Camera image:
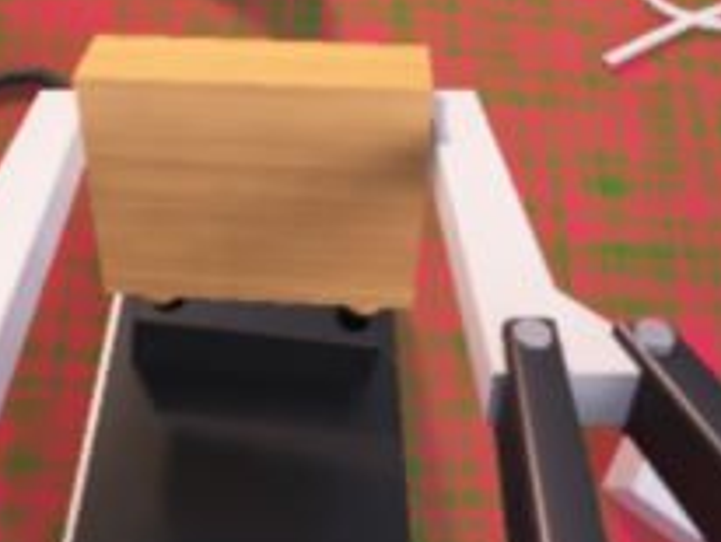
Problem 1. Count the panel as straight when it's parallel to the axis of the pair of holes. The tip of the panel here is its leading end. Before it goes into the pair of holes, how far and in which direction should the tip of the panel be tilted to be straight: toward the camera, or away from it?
9° away from the camera

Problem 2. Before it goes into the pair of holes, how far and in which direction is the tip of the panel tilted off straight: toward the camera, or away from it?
9° toward the camera

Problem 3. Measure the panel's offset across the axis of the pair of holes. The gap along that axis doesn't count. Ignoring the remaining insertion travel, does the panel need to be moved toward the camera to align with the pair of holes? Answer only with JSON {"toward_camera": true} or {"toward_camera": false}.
{"toward_camera": false}

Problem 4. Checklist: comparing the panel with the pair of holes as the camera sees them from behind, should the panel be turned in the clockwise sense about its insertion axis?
No

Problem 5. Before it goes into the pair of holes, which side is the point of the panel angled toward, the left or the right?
It's angled toward the right.

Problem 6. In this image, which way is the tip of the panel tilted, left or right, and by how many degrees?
Right, 10 degrees

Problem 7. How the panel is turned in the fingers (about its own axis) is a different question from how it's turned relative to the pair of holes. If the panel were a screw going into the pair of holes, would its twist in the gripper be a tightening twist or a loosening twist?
It would be a tightening twist of 4 degrees.

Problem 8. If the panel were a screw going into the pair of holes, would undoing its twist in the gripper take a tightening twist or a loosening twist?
It would take a loosening twist of 4 degrees.

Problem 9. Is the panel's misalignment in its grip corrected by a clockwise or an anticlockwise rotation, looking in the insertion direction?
Anticlockwise
